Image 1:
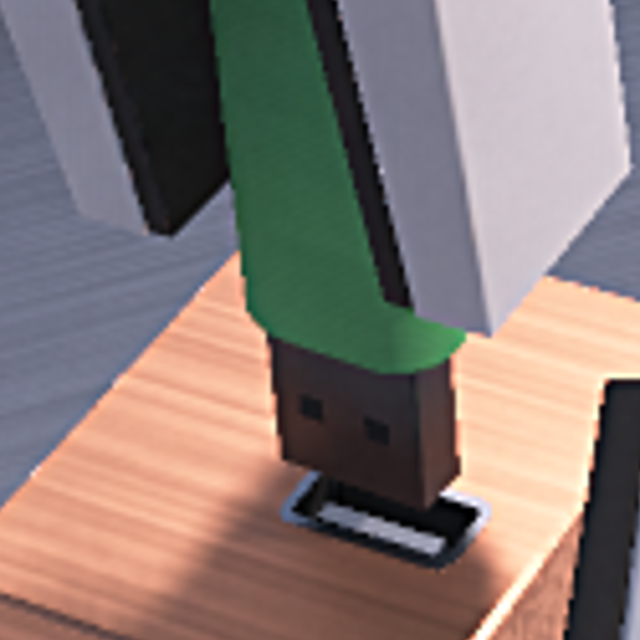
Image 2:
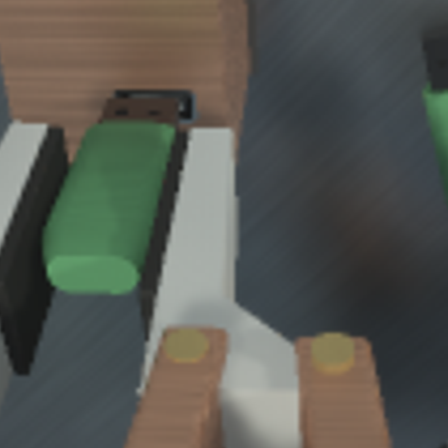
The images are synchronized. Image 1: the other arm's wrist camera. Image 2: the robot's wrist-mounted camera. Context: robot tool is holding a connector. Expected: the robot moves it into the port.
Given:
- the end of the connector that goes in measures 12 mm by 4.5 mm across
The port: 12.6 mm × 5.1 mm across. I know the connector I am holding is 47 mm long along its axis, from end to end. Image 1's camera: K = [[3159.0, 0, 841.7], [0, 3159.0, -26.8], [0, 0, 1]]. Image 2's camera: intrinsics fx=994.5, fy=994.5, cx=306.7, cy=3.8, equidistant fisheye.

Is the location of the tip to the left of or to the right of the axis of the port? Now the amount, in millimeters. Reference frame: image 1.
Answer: Left, 0.2 mm
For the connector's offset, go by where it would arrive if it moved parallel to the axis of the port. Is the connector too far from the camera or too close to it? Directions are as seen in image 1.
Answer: Too far from the camera, by 1.7 mm.
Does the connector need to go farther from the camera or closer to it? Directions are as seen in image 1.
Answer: Closer to the camera, by 1.7 mm.
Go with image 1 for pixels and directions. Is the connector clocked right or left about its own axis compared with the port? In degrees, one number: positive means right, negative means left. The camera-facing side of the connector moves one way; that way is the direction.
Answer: -1
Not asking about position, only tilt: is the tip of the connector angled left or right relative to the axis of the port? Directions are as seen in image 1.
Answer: Left
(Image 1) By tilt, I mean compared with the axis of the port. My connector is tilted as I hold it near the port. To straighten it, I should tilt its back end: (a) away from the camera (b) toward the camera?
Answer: b
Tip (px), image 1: [370, 468]
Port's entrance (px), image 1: [385, 511]
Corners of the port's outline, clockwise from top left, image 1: [330, 461], [483, 509], [443, 562], [288, 512]
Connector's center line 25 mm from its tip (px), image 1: [341, 158]
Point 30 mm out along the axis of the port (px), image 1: [293, 175]
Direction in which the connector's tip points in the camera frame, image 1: [0.00, 0.87, 0.50]
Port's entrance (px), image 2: [155, 105]
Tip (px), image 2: [144, 109]
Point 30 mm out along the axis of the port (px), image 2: [123, 223]
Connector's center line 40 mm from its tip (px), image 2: [102, 243]
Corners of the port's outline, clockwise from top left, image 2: [116, 92], [190, 93], [193, 118], [120, 117]
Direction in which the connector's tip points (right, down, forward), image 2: [-0.01, -0.34, 0.94]
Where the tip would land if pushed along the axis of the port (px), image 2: [146, 100]
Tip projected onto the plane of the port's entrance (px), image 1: [377, 495]
